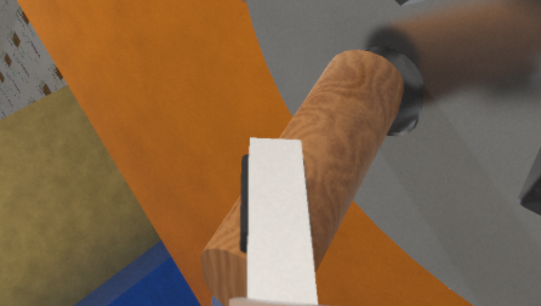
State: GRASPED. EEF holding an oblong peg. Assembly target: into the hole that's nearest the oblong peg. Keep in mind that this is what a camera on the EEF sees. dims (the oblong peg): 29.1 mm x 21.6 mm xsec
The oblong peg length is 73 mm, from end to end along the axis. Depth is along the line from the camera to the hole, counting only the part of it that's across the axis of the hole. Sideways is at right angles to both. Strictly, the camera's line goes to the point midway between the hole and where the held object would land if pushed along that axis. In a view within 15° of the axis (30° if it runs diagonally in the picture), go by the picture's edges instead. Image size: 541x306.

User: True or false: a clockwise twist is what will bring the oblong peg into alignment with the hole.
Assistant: False
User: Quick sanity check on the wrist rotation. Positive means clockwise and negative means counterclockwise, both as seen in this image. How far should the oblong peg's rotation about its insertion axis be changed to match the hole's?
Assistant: -3°
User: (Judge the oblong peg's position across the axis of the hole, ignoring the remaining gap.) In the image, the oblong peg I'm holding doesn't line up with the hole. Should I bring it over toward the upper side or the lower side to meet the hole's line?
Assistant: lower
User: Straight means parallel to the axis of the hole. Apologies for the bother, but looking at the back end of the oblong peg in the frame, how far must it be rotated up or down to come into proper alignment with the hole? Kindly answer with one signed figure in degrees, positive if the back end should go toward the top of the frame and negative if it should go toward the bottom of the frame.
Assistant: +15°
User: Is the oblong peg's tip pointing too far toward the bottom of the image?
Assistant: No
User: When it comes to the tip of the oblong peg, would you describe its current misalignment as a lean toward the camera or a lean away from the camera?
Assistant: Away
